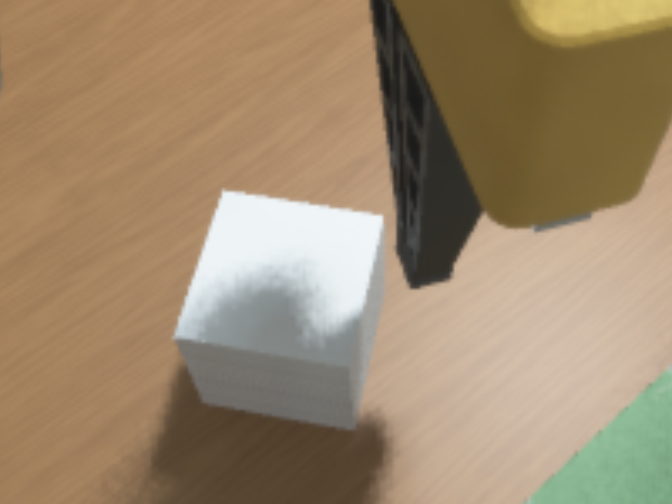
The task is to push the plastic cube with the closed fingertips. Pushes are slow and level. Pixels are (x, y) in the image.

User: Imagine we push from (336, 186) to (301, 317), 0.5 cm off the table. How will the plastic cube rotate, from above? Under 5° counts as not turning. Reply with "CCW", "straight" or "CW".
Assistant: straight
